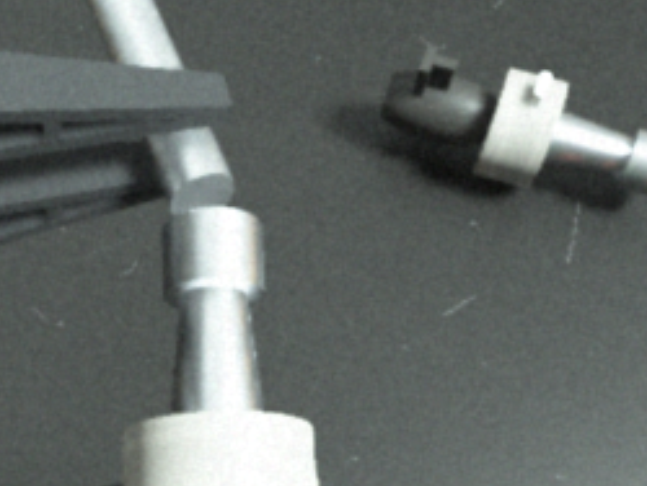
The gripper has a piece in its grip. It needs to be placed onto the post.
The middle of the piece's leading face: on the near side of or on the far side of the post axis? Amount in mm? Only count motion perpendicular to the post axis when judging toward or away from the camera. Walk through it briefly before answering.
Leading end at (212, 228), post at (202, 196)
Gap along the axis ≈ 5.3 mm
Pushed straight on, it lands at (201, 202)
Its miss has a component of 4.7 px to the far side
Scale that way ≈ 3.52 px/mm
Offset = 4.7 / 3.52 = 1.3 mm
Answer: far side, 1.3 mm
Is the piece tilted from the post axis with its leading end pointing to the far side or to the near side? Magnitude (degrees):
near side, 8°
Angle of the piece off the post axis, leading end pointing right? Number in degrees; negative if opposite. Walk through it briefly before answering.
Leading end at (212, 228)
30 mm back along its center line: (216, 407)
If it were straight, that would be at (278, 384)
The difference has a component of 66.9 px left
At about 6.5 px/mm, that's 66.9 / 6.5 = 10.3 mm
Its tail end leans asin(10.3 / 30) = 20° that way, so its leading end points right
Answer: +20
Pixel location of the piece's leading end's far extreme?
(222, 246)
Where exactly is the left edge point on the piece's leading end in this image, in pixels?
(163, 232)
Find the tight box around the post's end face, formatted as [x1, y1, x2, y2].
[170, 173, 234, 219]
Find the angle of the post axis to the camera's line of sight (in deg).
56°
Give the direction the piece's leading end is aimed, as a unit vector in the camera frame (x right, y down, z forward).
[-0.02, -0.98, 0.18]
